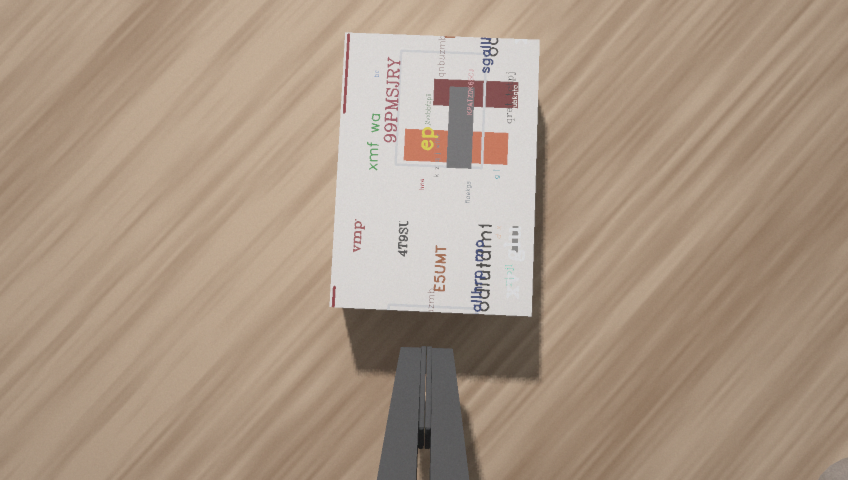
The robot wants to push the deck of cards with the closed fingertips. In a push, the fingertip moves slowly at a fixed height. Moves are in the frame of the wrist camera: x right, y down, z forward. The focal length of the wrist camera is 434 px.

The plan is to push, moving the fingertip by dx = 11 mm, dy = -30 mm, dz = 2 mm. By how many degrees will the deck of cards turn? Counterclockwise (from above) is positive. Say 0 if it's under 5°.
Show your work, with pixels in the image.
The push goes from (426, 356) to (458, 272).
In the image, it goes mostly up.
The center of mass is at (435, 176).
The push's line passes right of the center of mass.
Pushing up, right of the center of mass, turns it counterclockwise.
Answer: 6

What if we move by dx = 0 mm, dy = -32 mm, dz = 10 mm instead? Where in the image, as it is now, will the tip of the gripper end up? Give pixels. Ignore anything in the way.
(426, 263)

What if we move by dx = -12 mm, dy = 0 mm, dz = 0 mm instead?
(393, 356)

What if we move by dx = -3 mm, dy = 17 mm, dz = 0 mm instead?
(417, 405)

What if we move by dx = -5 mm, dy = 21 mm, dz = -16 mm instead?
(412, 436)

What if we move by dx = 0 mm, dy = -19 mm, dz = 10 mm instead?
(427, 299)
